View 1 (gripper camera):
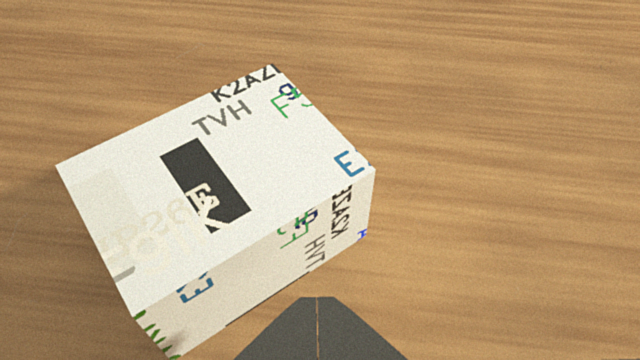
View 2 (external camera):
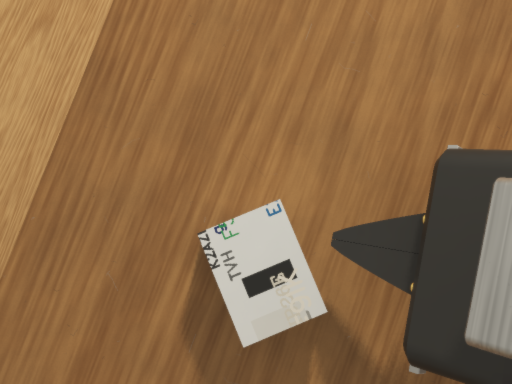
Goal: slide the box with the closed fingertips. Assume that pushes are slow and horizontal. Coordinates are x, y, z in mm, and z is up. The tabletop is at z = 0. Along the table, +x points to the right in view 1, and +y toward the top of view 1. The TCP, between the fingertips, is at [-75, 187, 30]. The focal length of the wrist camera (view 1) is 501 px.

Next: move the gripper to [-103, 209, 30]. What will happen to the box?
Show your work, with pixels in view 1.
The push goes from [317, 315] to [213, 236].
In view 1, it goes mostly left.
The center of mass is at [225, 203]. Projected to the push's height, it's at [219, 183].
The push's line passes below the center of mass.
Pushing left, below the center of mass, turns it clockwise.
Answer: It slides, and turns clockwise by about 15° (seen from above).
